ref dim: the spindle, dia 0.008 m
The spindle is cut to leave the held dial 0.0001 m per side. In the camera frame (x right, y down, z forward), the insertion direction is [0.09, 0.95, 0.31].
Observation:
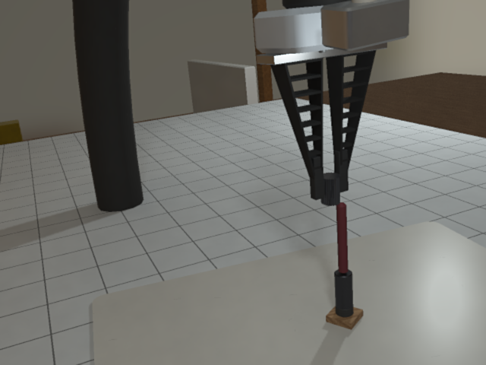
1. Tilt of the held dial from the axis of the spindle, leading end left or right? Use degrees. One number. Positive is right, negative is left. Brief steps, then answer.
Leading end at (330, 202)
20 mm back along its center line: (330, 178)
If it were straight, that would be at (329, 177)
The difference has a component of 0.6 px right
At about 1.34 px/mm, that's 0.6 / 1.34 = 0.4 mm
Its back end leans asin(0.4 / 20) = 1° that way, so its leading end points left
So: -1
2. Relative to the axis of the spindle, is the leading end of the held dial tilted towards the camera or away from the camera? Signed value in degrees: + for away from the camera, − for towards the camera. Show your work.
If it were straight, the held dial would be seen about 69° from end-on
It's seen about 65° from end-on
Its back end leans 69 - 65 = 4° towards the camera, so its leading end points away from the camera
So: 4
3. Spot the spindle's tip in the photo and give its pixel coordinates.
(341, 203)
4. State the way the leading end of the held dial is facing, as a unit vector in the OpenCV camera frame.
[0.08, 0.92, 0.38]
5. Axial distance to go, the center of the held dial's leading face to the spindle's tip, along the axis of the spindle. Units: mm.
2.1 mm
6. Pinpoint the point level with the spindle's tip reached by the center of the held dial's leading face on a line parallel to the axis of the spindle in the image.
(330, 204)
